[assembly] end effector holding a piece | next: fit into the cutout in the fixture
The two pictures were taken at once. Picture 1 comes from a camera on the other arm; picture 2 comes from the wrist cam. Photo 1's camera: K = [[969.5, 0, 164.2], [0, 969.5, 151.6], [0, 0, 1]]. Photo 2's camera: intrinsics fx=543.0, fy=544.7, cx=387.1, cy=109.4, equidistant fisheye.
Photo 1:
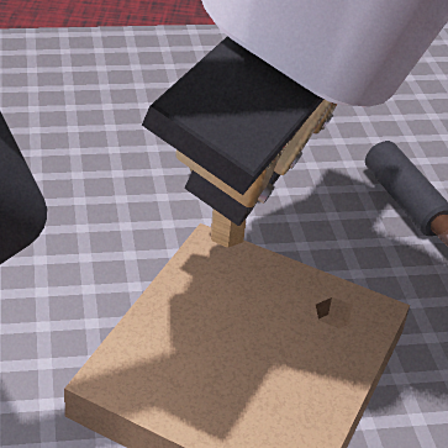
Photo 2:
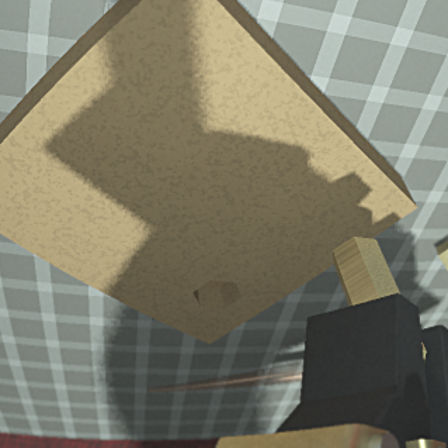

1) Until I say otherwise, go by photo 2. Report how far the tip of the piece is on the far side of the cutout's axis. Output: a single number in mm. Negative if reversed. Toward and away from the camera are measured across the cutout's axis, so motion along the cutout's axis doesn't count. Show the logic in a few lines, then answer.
Photo 2: tip at (355, 253), cutout at (217, 294)
Photo 1: tip at (227, 235), cutout at (335, 312)
Let g be the gap along the axis, d the offset away from photo 2's camera, and s the offset to the right in photo 2
s ≈ 29.4 mm
In photo 2 it looks -4.0 mm out along the axis: 0.8 g + 0.59 d - 0.09 s = -4.0
In photo 1 it looks -31.9 mm across the axis (right is positive): 0.68 d - 0.73 s = -31.9
Solving: g = 9.6 mm, d = -15.3 mm
So: -15.3

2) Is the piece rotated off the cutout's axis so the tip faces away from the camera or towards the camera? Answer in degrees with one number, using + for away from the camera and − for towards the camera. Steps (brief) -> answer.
If it were straight, the piece would be seen about 53° from end-on
It's seen about 53° from end-on
Its rear end leans 53 - 53 = 0°
So: 0

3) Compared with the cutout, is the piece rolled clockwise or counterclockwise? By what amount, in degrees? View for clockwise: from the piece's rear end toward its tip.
Clockwise, 1 degree

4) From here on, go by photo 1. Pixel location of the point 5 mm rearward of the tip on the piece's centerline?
(228, 221)

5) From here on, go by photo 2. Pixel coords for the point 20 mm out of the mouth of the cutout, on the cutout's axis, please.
(231, 374)

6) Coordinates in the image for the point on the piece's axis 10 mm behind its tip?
(371, 293)

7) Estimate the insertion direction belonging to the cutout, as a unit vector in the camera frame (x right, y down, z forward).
[-0.33, -0.56, 0.76]

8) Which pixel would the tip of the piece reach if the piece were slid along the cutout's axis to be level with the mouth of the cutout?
(341, 218)

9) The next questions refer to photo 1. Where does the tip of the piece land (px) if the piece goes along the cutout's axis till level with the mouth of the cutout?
(223, 261)

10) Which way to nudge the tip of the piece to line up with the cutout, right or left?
Right

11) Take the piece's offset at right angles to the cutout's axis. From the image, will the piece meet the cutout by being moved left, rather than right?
No

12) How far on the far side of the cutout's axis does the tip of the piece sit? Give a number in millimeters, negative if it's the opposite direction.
+11.6
